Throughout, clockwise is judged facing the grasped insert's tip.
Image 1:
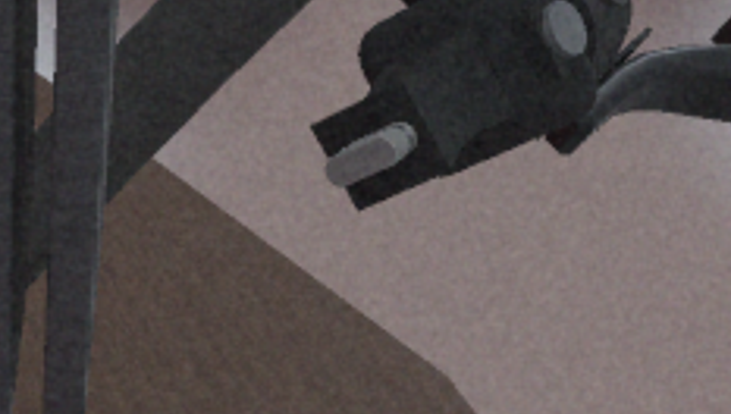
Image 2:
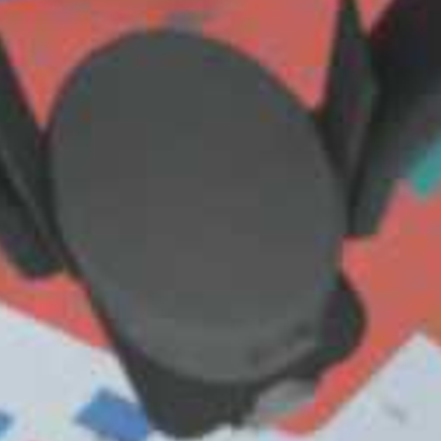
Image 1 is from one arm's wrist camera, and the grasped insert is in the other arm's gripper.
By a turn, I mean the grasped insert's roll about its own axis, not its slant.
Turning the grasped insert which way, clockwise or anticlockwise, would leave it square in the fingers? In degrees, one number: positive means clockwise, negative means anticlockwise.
-21
